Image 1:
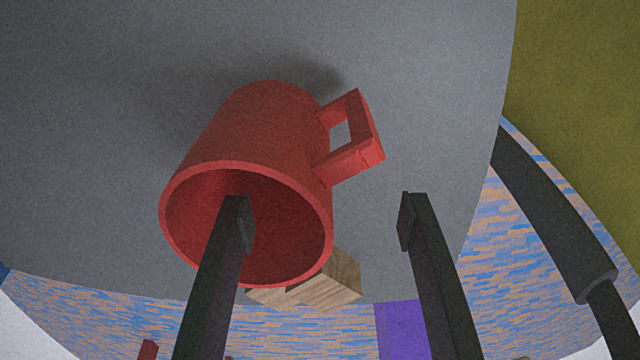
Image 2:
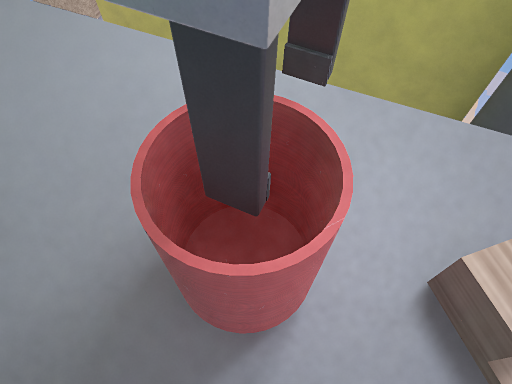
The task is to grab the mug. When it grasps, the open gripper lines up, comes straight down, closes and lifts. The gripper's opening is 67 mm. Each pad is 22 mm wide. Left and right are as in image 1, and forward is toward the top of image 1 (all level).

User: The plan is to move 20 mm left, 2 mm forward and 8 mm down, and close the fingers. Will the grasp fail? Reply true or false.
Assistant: false
